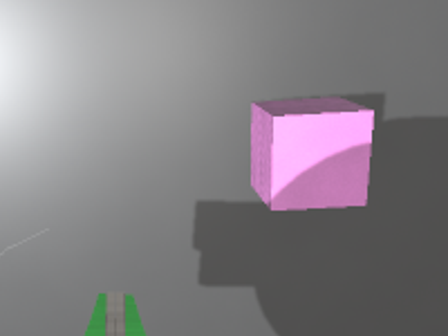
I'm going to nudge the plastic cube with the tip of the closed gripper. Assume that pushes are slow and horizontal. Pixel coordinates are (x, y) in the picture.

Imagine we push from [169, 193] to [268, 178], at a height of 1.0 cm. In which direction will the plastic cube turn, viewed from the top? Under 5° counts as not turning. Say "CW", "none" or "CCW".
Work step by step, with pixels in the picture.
In the picture, it goes mostly right.
The center of mass is at [306, 151]. Projected to the push's height, it's at [300, 147].
The push's line passes below the center of mass.
Pushing right, below the center of mass, turns it counterclockwise.
Answer: CCW
